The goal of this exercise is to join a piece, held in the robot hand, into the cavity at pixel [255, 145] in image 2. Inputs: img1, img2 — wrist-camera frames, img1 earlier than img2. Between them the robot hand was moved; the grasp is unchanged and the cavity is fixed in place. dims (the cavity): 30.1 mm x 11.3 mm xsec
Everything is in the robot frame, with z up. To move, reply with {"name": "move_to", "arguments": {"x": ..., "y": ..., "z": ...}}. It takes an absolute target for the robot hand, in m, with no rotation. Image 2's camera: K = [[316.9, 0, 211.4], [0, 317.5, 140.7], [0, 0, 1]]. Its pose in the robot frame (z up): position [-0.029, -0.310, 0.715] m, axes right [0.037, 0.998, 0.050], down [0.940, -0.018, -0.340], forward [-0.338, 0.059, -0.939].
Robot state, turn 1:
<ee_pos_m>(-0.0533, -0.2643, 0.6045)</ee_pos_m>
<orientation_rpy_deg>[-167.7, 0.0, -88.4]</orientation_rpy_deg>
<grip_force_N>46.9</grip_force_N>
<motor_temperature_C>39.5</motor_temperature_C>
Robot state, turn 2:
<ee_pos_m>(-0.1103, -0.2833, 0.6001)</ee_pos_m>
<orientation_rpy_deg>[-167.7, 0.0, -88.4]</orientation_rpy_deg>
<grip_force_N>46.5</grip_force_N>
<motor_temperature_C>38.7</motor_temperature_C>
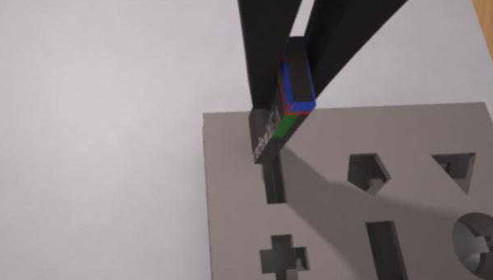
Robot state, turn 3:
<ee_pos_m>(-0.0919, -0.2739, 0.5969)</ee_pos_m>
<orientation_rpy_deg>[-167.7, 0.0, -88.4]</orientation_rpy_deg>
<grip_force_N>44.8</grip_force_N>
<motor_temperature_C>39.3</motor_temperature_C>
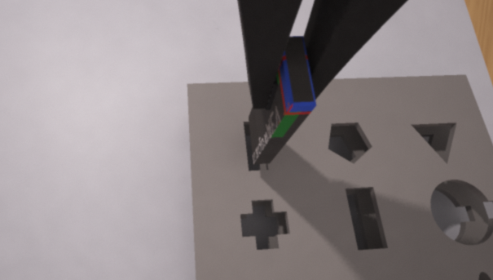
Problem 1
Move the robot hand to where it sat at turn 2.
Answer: {"name": "move_to", "arguments": {"x": -0.1103, "y": -0.2833, "z": 0.6001}}
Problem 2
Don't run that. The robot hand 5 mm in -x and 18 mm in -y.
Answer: {"name": "move_to", "arguments": {"x": -0.0969, "y": -0.2919, "z": 0.5969}}
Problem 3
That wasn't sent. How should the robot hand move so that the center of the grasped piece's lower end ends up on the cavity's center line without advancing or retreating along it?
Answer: {"name": "move_to", "arguments": {"x": -0.0918, "y": -0.2741, "z": 0.5969}}
